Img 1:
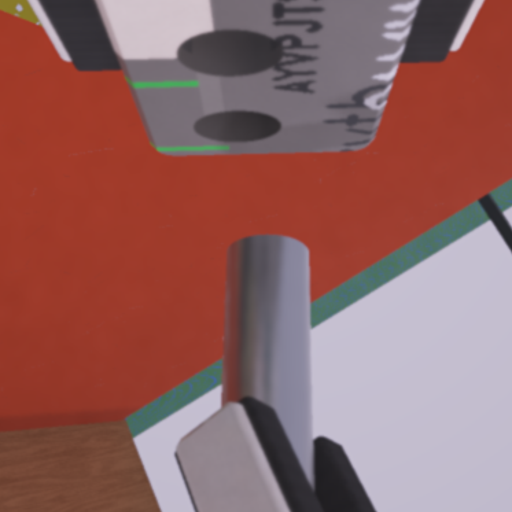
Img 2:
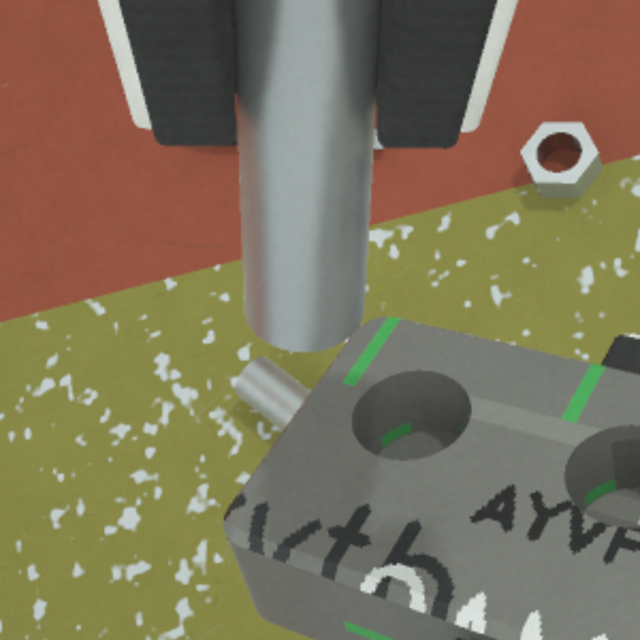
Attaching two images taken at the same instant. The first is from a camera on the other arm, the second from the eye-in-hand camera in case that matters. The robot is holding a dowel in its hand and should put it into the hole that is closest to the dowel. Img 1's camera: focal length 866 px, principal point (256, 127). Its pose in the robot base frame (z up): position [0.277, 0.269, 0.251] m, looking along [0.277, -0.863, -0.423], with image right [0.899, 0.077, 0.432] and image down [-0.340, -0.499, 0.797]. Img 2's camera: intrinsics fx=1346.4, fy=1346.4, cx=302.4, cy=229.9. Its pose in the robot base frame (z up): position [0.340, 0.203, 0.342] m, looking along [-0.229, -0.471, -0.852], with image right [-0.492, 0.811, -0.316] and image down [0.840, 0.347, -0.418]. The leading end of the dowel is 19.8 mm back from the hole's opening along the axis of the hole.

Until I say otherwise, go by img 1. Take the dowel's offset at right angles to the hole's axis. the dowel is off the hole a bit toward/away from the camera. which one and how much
away, 7.7 mm
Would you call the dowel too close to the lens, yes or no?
No
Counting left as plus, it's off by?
-4.6 mm
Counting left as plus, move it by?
4.6 mm
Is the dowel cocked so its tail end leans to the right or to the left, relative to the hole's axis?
left
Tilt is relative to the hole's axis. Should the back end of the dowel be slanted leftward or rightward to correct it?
It should be slanted rightward.
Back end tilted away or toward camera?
toward
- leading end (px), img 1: (267, 253)
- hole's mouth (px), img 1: (237, 127)
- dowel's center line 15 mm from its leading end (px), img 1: (267, 340)
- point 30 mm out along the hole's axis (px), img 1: (240, 308)
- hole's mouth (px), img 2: (411, 414)
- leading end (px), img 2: (304, 306)
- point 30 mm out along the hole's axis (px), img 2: (364, 224)
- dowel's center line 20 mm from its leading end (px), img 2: (305, 174)
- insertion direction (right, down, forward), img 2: [0.22, 0.77, 0.61]
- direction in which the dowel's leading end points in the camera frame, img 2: [-0.01, 0.72, 0.69]
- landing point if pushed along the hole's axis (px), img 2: (339, 424)
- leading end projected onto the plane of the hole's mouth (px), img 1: (264, 142)
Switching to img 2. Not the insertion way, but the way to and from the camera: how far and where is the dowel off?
1.4 mm too far from the camera
